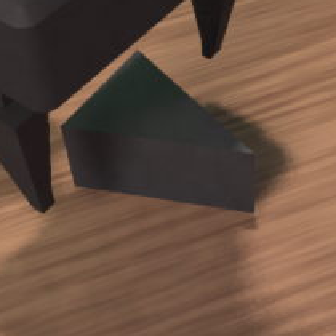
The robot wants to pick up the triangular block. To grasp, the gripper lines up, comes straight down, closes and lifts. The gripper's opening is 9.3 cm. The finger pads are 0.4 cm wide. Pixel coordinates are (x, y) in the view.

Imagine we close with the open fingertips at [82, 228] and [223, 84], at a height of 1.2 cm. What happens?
It's held firmly, and lifts cleanly.
